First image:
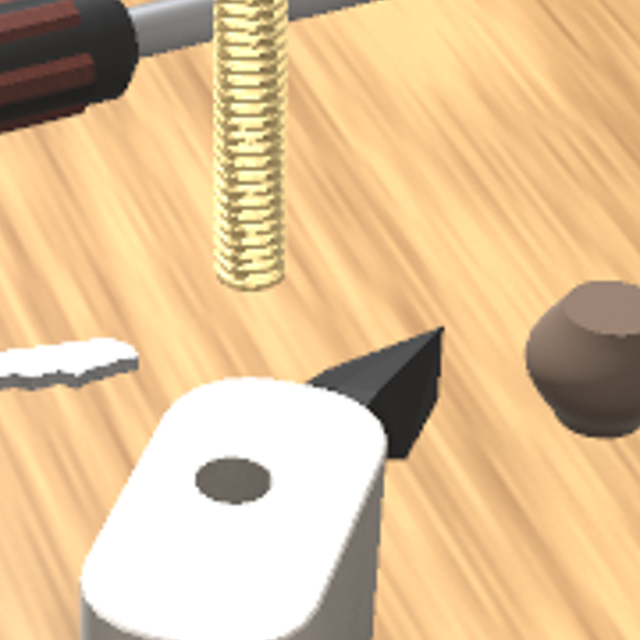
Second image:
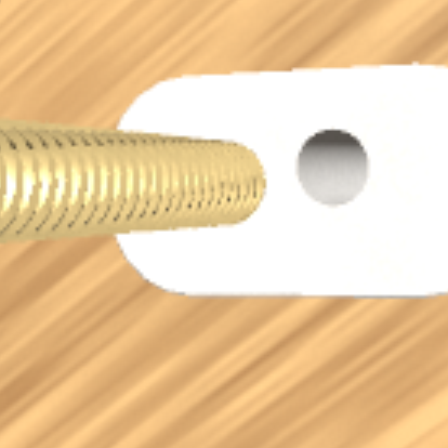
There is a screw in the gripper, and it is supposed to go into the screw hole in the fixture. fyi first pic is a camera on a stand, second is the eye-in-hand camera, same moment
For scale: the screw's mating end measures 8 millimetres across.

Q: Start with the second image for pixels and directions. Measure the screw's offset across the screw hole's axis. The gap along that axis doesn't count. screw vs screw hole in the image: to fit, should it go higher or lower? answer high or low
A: high
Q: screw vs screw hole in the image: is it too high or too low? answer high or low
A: low
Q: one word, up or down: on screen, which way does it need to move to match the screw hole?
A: up
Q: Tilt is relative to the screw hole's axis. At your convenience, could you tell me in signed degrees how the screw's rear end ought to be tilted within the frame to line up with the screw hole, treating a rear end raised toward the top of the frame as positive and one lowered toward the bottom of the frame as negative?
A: -2°
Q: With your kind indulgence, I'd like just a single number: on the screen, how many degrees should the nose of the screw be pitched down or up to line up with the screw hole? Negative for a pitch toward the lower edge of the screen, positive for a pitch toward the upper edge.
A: +2°
